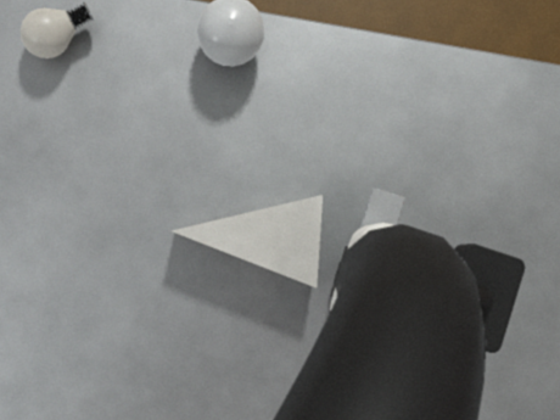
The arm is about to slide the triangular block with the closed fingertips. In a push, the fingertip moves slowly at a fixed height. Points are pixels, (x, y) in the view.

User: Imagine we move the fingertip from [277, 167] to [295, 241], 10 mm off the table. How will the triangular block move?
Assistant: It slides, and turns clockwise by about 40° (seen from above).
